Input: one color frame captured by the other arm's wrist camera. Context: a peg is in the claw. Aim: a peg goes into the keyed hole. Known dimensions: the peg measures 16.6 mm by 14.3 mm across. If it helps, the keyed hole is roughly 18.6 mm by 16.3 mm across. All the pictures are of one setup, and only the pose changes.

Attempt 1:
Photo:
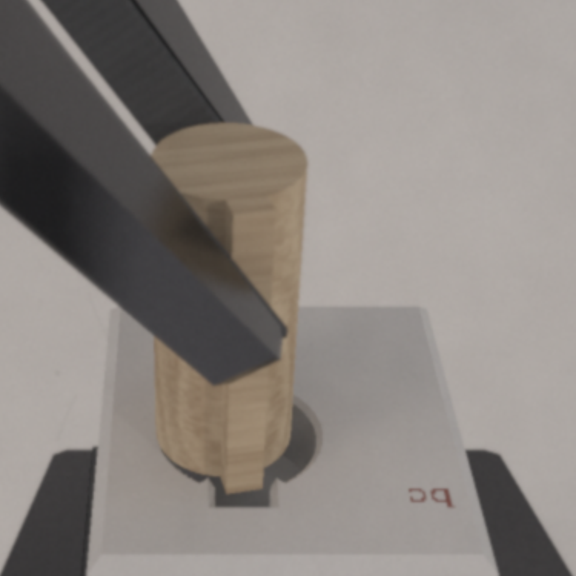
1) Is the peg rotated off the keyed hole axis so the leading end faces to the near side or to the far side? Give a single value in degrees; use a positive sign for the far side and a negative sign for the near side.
0

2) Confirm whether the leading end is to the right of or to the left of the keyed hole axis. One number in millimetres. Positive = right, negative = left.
-1.8

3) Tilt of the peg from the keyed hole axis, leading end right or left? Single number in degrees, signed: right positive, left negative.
0
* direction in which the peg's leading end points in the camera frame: [0.00, 0.81, 0.58]

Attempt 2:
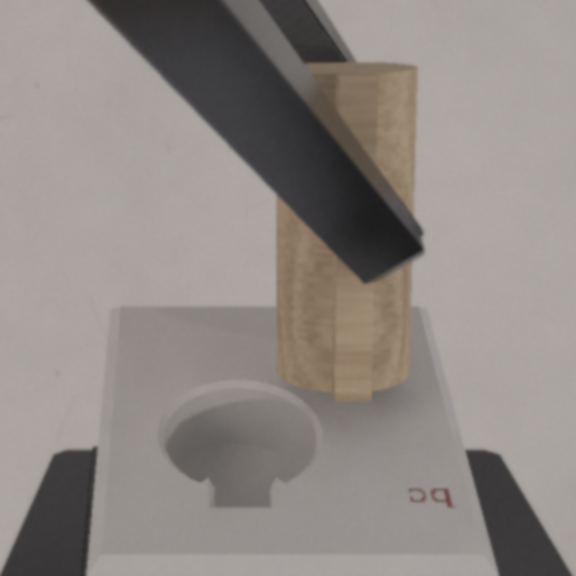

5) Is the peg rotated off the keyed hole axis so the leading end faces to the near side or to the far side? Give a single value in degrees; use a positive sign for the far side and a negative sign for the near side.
-20

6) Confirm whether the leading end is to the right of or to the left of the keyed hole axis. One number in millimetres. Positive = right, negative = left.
10.5

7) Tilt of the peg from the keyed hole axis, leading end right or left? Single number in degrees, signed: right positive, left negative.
3
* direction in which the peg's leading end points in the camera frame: [0.02, 0.96, 0.26]

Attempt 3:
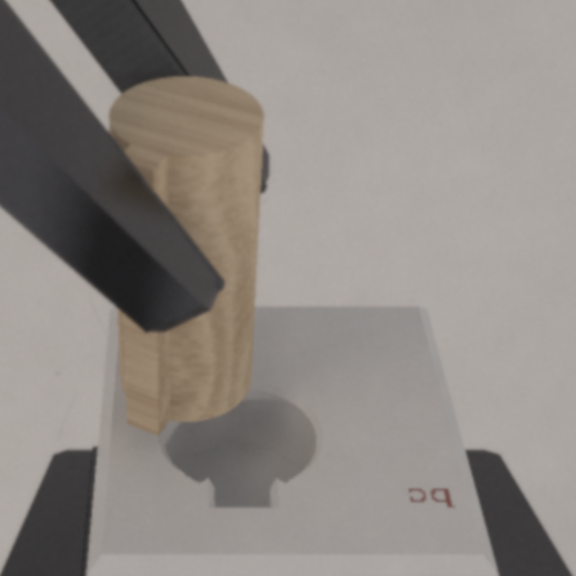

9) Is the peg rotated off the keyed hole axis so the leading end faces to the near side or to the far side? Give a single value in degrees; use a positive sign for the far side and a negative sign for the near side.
3

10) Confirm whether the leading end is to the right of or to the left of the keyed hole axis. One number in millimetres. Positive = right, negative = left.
-5.9

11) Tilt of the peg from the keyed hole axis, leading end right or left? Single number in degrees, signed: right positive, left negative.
0
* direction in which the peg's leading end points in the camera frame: [0.00, 0.78, 0.63]

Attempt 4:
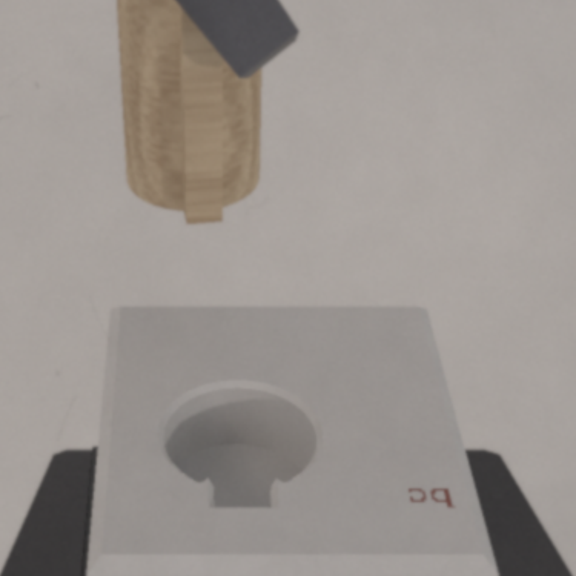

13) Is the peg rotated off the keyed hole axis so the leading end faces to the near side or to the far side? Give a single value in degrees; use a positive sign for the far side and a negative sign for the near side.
1

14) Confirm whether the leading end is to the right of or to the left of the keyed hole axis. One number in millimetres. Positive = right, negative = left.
-5.5

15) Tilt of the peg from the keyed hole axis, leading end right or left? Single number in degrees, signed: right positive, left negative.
1
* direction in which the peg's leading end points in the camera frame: [0.02, 0.80, 0.59]

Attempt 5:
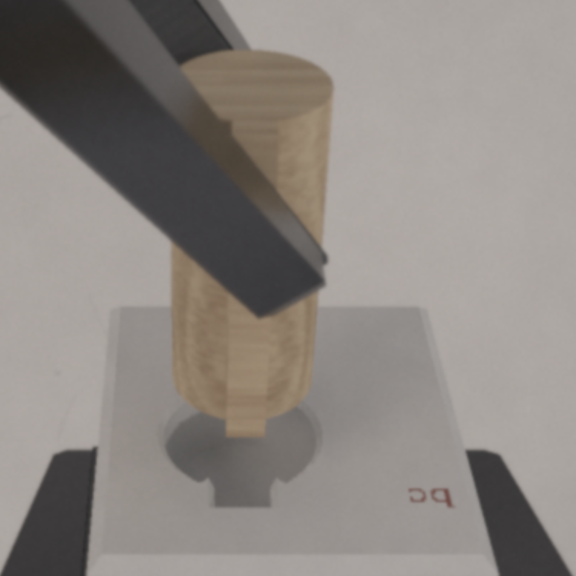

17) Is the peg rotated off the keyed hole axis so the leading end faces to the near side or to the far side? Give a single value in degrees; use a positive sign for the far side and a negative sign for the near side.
0

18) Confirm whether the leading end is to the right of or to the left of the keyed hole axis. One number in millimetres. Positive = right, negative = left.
0.0

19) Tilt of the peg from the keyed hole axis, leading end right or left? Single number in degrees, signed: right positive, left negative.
0
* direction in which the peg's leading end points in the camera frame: [0.00, 0.81, 0.58]

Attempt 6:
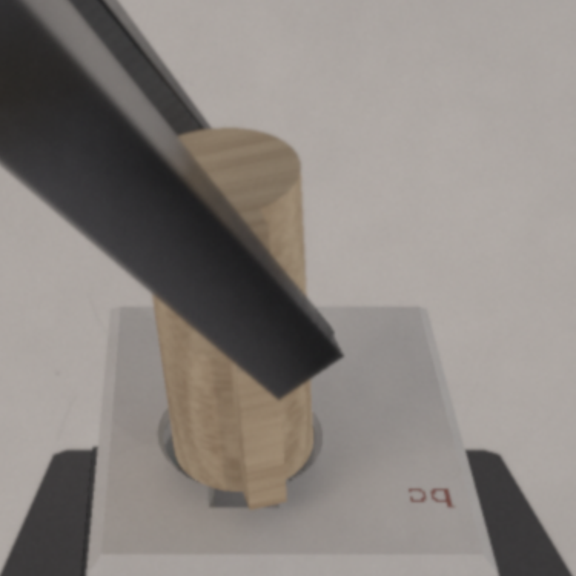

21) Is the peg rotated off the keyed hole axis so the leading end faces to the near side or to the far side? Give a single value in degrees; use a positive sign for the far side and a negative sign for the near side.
3

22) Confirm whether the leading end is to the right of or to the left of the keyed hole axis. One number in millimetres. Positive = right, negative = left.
0.4

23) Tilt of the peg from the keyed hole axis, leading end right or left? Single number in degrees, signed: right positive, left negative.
5
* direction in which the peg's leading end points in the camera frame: [0.10, 0.78, 0.62]

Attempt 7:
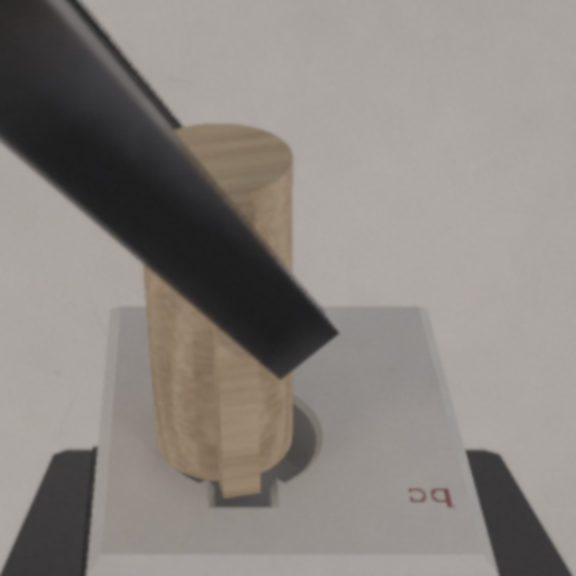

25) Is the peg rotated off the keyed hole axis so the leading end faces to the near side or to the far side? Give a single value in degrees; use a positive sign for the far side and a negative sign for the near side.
-1

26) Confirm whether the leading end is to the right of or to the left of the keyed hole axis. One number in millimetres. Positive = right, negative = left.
-1.7

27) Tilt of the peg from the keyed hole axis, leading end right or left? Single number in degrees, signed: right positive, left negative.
3
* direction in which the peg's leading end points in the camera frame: [0.05, 0.83, 0.56]

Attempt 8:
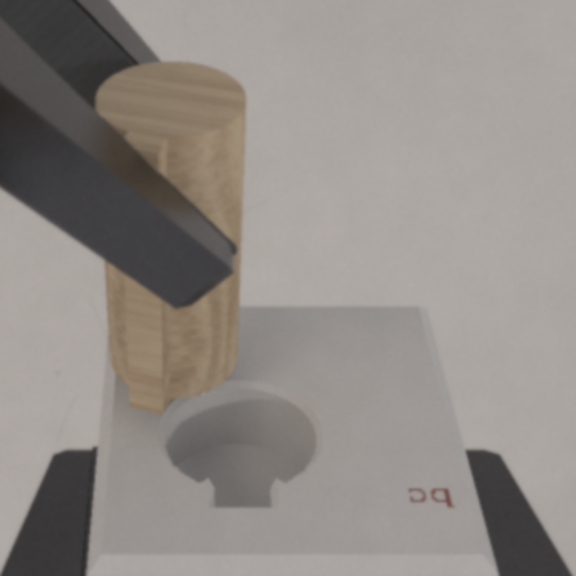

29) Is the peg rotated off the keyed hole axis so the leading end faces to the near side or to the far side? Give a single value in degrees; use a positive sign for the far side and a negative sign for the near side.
4

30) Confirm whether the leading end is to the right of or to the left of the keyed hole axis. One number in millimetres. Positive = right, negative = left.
-7.3

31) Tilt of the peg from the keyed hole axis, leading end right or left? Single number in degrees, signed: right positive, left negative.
0
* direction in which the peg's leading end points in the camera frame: [0.00, 0.77, 0.63]
